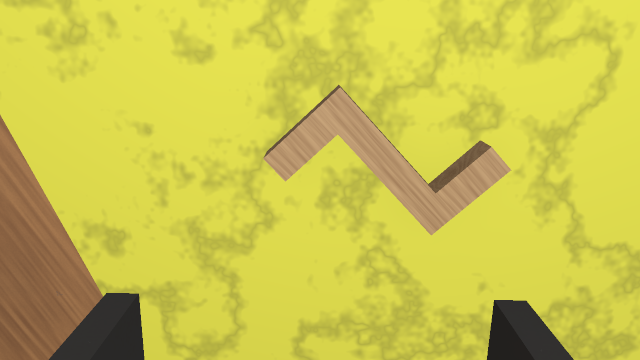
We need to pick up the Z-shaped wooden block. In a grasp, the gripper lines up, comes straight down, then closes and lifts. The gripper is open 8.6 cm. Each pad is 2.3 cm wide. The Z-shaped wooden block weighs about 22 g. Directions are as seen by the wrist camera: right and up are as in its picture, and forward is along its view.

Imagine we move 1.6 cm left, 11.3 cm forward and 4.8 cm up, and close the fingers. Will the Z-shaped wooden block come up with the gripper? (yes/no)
no

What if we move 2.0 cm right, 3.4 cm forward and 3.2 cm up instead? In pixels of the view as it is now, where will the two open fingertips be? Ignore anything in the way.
(245, 199) and (516, 204)

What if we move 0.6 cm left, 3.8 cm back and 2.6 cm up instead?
(29, 254) and (530, 263)

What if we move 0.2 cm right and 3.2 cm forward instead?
(186, 303) and (460, 308)
